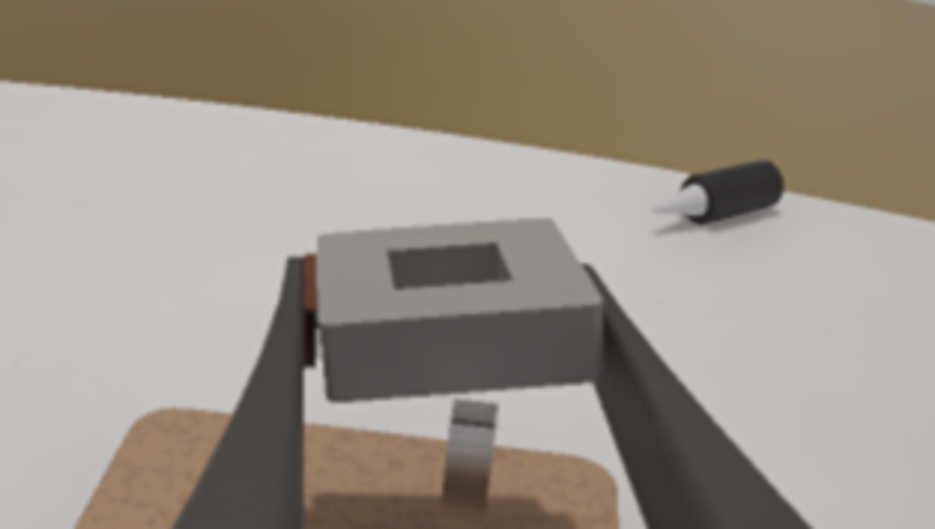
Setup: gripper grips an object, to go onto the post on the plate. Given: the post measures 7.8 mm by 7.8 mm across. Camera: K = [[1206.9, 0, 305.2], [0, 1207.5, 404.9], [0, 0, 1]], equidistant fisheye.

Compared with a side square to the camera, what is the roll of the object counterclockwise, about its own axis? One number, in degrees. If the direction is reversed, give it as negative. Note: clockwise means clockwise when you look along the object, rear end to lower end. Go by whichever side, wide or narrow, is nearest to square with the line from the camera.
5

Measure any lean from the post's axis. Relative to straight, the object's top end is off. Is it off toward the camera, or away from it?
away

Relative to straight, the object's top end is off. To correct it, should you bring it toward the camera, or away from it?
toward

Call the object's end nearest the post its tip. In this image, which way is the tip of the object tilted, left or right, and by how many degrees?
Right, 7 degrees

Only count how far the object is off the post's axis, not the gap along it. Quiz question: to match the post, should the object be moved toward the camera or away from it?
Away from it

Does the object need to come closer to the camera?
No.

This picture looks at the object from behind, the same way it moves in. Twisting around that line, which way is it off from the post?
Counterclockwise.
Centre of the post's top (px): (474, 410)
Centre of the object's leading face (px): (450, 338)
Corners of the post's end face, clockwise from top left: (456, 397), (495, 402), (493, 423), (453, 418)
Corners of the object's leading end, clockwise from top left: (322, 301), (552, 284), (603, 384), (325, 405)
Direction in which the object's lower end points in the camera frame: [0.09, 0.89, 0.44]
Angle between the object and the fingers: 96°
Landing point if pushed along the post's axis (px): (443, 413)
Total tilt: 9°
